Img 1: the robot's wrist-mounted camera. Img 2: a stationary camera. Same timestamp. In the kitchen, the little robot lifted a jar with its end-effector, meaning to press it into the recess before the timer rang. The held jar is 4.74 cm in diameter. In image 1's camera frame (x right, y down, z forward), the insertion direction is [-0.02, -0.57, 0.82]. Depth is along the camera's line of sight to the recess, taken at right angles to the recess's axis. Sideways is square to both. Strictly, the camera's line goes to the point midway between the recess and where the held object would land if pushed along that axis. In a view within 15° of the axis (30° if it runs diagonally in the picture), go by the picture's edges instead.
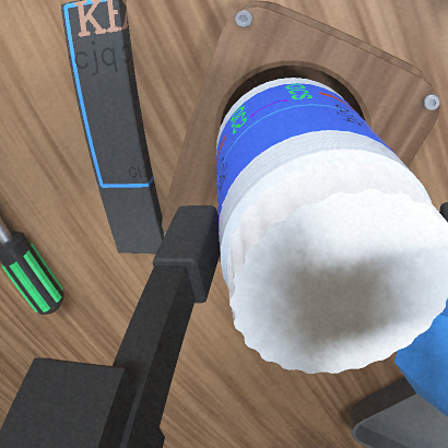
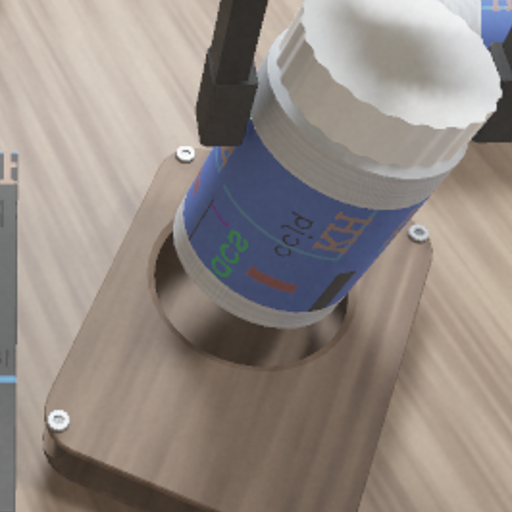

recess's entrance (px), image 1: [292, 138]
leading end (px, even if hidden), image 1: [288, 146]
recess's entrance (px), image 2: [251, 279]
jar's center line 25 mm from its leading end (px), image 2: [298, 195]
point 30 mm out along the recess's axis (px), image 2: [273, 212]
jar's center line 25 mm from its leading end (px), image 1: [302, 180]
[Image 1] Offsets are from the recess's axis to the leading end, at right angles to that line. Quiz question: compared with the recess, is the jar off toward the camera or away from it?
Toward it
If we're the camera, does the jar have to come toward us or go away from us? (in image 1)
away from us
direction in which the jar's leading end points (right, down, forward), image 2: [-0.23, 0.58, 0.78]
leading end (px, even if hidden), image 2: [256, 255]
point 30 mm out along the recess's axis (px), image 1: [284, 180]
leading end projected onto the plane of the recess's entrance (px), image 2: [249, 275]
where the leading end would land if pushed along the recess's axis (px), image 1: [291, 134]
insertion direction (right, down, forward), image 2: [0.01, 0.56, 0.83]
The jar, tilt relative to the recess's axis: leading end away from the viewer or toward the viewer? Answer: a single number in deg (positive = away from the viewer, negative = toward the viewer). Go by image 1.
5
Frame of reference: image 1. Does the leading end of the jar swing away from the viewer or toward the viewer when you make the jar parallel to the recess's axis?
toward
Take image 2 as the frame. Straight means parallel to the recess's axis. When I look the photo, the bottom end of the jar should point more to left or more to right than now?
right
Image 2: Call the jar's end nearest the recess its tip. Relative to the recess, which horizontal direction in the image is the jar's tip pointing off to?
Left
